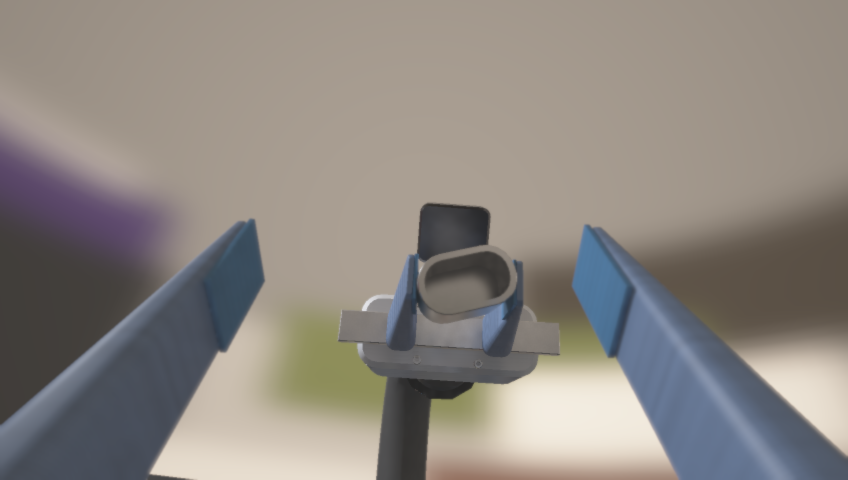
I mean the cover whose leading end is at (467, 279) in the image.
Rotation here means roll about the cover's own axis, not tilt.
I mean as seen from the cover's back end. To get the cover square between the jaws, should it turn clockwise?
no

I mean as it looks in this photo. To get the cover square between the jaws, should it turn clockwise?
yes
